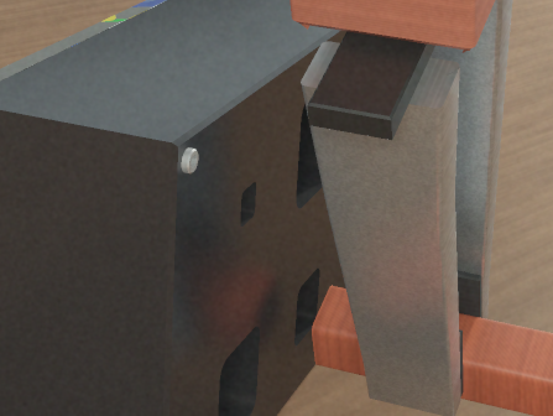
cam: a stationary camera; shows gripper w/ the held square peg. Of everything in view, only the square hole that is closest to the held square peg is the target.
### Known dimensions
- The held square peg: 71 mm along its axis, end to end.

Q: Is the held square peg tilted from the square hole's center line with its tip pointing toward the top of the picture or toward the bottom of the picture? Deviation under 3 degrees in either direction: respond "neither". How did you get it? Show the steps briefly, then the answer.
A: Tip at [324, 325]
50 mm back along its center line: [501, 365]
If it were straight, that would be at [501, 365]
The difference has a component of 0.0 px toward the top of the picture
At about 3.82 px/mm, that's 0.0 / 3.82 = 0.0 mm
Its rear end leans asin(0.0 / 50) = 0° that way
So: neither
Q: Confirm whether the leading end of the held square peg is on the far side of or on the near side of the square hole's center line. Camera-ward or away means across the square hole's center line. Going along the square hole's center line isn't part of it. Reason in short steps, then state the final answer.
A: Tip at [324, 325], square hole at [307, 306]
Gap along the axis ≈ 8.2 mm
Pushed straight in, it lands at [296, 318]
Its miss has a component of 8.4 px to the near side
Scale that way ≈ 1.02 px/mm
Offset = 8.4 / 1.02 = 8.2 mm
So: Near side
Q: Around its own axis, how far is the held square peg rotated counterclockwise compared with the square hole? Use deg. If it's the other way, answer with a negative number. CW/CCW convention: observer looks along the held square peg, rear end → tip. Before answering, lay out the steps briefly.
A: Across its tip, its midline runs from [313, 348] to [334, 302]
Matched to the square hole, that would run from [313, 338] to [334, 312]
So it's rolled about 24° counterclockwise
So: +24
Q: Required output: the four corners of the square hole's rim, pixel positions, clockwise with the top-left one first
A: [320, 264], [316, 322], [293, 349], [297, 290]
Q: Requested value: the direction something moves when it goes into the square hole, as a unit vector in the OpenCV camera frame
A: [-0.94, -0.17, 0.29]
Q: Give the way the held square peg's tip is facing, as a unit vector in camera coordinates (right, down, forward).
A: [-0.94, -0.17, 0.29]
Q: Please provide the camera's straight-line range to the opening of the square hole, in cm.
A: 39.6 cm
